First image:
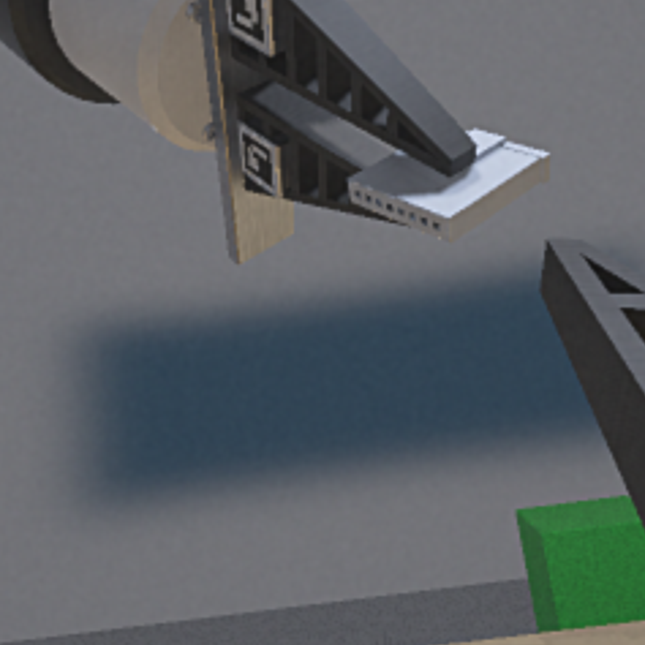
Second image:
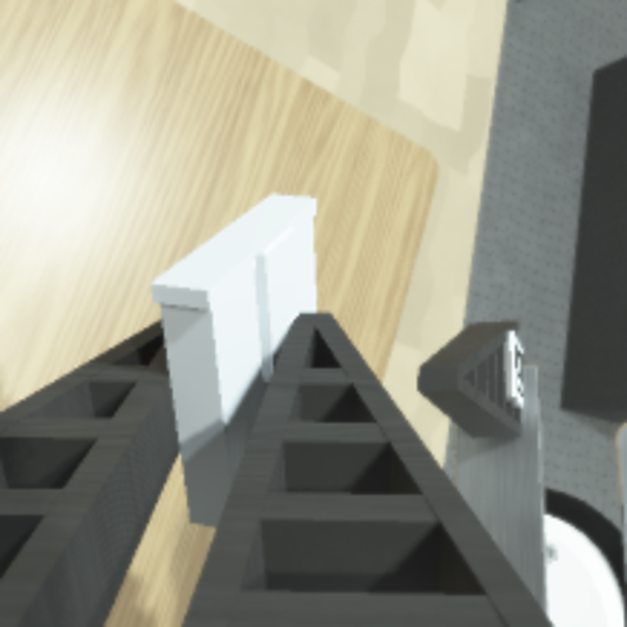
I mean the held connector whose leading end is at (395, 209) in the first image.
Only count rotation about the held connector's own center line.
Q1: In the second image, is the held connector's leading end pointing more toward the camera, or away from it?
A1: away

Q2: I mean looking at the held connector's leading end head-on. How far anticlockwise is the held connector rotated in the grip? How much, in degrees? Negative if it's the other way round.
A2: 13
